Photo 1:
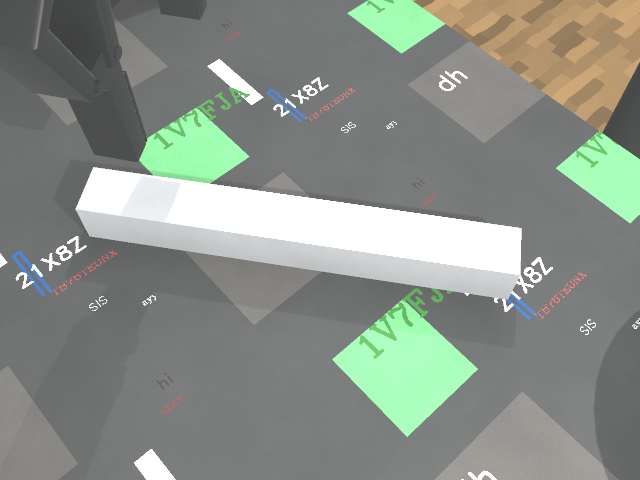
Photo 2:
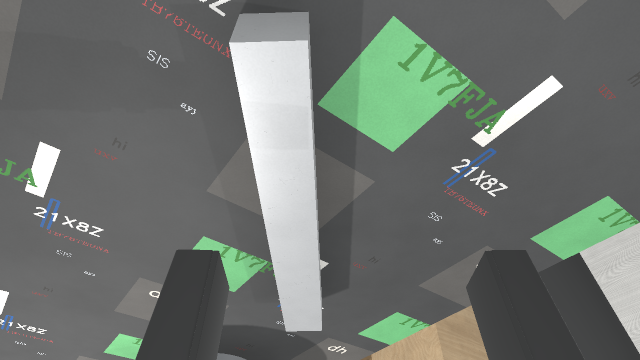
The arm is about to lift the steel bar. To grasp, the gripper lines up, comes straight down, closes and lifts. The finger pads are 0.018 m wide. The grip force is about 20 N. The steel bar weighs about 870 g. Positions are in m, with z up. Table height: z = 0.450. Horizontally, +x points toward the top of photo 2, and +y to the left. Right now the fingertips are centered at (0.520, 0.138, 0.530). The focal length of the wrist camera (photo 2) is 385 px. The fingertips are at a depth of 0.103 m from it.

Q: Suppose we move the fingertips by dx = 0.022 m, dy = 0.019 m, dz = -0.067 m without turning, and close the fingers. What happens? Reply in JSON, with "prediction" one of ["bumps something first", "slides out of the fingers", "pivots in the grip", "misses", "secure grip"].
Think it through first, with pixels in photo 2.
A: Open fingertips: (190, 70) and (381, 72)
Their height above the table: 0.013 m
Way in: clear.
The fingers overlap it by 0.010 m from their tips.
Width at the pads: 0.024 m
Once gripped, the pads press on it head-on.
Weight: about 870 g
Center of mass: (293, 221), 0.084 m horizontally from the middle of where it's gripped
That's more twist than the pads can resist.
Answer: {"prediction": "pivots in the grip"}

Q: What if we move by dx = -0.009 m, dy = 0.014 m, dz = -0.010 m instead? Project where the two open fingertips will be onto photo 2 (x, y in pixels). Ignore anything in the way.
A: (189, 257) and (410, 257)

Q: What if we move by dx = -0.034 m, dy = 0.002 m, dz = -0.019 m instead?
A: (243, 275) and (426, 275)

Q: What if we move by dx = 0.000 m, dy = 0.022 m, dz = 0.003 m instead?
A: (139, 280) and (395, 280)

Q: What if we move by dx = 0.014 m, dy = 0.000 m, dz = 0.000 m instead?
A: (215, 238) and (489, 238)
